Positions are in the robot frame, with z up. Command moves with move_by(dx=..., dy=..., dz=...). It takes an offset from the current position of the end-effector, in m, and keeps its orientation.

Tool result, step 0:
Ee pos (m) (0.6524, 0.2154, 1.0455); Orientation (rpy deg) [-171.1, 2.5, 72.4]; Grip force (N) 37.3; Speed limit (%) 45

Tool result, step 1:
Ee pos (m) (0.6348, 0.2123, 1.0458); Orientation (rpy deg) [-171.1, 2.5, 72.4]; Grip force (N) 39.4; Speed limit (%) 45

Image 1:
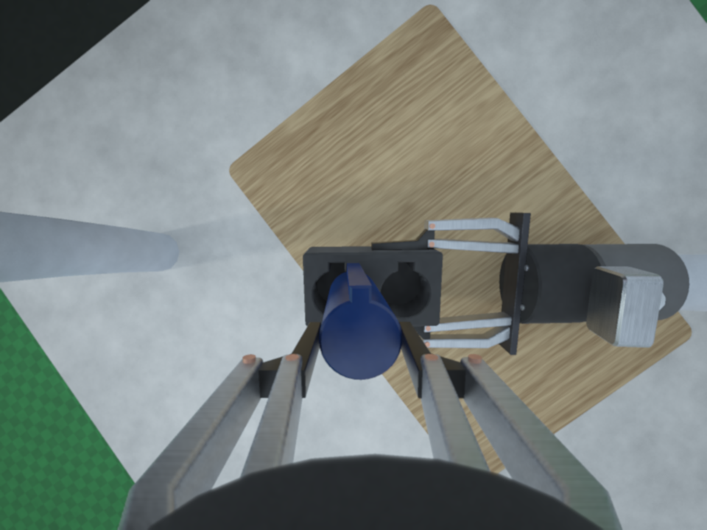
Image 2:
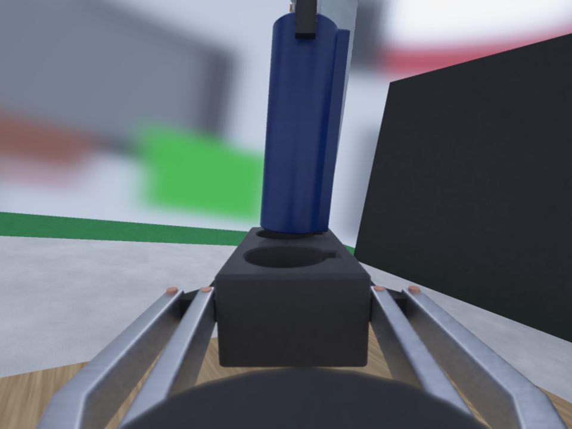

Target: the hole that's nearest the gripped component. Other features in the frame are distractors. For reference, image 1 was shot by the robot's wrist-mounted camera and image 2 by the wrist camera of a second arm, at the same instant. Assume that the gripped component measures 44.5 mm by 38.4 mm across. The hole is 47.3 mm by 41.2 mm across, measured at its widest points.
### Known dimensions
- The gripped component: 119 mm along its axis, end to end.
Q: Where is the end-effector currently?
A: (0.6348, 0.2123, 1.0458)
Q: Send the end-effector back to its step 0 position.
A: move_by(dx=0.0176, dy=0.0031, dz=-0.0003)
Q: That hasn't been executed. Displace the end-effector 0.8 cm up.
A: move_by(dx=0.0000, dy=0.0000, dz=0.0080)
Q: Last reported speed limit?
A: 45%
